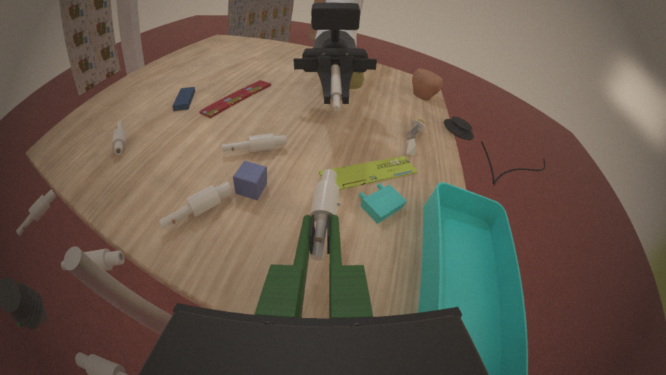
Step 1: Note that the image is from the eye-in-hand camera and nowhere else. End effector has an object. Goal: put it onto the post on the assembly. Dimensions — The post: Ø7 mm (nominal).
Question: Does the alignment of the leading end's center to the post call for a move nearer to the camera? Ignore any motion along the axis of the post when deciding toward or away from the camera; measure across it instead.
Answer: Yes

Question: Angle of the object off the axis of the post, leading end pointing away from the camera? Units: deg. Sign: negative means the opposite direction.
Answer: -4

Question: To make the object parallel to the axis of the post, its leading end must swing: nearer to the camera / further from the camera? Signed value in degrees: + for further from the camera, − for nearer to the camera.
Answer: +4

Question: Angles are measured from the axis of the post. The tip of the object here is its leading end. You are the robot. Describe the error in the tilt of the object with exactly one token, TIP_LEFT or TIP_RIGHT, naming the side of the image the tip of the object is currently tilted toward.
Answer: TIP_RIGHT

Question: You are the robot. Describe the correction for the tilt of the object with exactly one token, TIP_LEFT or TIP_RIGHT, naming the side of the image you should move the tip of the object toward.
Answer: TIP_LEFT

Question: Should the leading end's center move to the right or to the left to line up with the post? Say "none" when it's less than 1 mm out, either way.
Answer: Right

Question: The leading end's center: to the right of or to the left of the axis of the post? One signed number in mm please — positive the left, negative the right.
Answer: +7

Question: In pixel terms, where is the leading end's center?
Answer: [329, 173]

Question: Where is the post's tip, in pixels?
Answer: [336, 108]

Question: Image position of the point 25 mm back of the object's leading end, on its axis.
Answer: [326, 196]

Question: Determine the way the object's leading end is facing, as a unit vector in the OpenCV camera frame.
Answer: [0.11, -0.77, 0.62]

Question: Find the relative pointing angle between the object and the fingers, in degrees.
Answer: 32

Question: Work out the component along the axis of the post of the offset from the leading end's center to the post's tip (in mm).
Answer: 58

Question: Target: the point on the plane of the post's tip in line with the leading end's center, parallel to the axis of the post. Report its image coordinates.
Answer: [330, 135]
